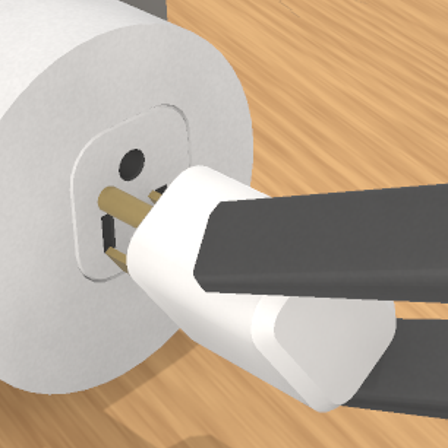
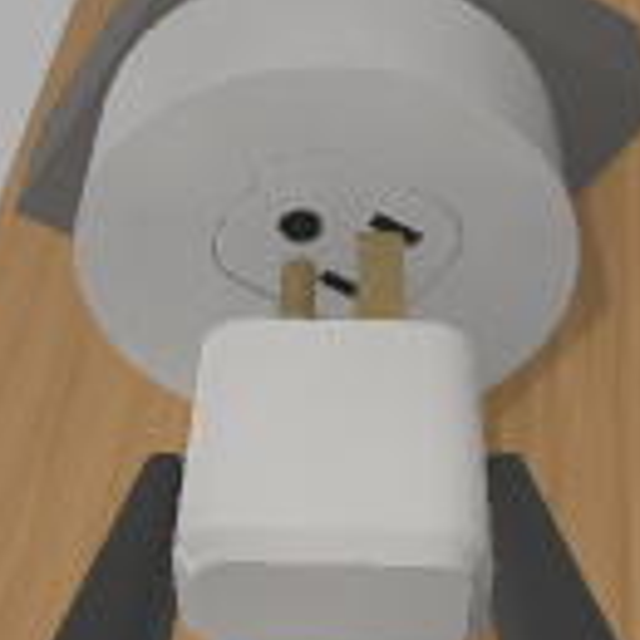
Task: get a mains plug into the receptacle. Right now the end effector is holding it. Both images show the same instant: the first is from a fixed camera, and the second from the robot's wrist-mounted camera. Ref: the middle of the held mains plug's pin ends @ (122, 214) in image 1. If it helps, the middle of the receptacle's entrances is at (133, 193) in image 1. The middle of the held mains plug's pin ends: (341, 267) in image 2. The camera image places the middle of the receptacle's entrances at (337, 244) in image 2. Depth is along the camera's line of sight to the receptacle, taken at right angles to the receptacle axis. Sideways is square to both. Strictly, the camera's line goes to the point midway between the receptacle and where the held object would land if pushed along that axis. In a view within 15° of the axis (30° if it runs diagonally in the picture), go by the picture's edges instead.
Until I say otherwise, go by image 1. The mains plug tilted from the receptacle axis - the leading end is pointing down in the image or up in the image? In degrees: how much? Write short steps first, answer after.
Leading end at (122, 214)
50 mm back along its center line: (327, 321)
If it were straight, that would be at (328, 326)
The difference has a component of 3.7 px up in the image
At about 6.29 px/mm, that's 3.7 / 6.29 = 0.6 mm
Its tail end leans asin(0.6 / 50) = 1° that way, so its leading end points down in the image
Answer: down, 1 deg
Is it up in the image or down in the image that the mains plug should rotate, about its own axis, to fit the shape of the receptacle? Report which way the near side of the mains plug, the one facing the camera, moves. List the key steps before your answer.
Across its leading end, its midline runs from (98, 246) to (146, 183)
Matched to the receptacle, that would run from (91, 230) to (152, 199)
So it's rolled about 33° down in the image
Answer: up
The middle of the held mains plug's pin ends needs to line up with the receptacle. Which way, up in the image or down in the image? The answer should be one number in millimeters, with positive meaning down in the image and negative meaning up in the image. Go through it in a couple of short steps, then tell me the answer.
Leading end at (122, 214), receptacle at (133, 193)
Gap along the axis ≈ 0.3 mm
Pushed straight in, it lands at (121, 214)
Its miss has a component of 24.0 px down in the image
Scale that way ≈ 5.65 px/mm
Offset = 24.0 / 5.65 = 4.2 mm
Answer: -4.2
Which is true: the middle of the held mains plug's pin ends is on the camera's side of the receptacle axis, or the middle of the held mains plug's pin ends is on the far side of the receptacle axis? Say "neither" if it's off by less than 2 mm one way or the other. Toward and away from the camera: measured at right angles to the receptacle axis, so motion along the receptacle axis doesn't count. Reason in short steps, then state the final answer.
Image 1: leading end at (122, 214), receptacle at (133, 193)
Image 2: leading end at (341, 267), receptacle at (337, 244)
Let g be the gap along the axis, d the offset away from image 1's camera, and s the offset downward in image 1
s ≈ 4.3 mm
In image 1 it looks -0.1 mm out along the axis: 0.75 g + 0.67 d - 0.01 s = -0.1
In image 2 it looks 0.6 mm across the axis (right is positive): 0.97 d + 0.23 s = 0.6
Solving: g = 0.3 mm, d = -0.4 mm
Answer: neither
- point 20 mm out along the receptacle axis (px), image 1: (211, 234)
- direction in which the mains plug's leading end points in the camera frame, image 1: [-0.67, -0.30, 0.68]
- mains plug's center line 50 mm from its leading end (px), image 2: (332, 592)
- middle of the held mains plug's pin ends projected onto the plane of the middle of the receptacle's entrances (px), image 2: (341, 266)
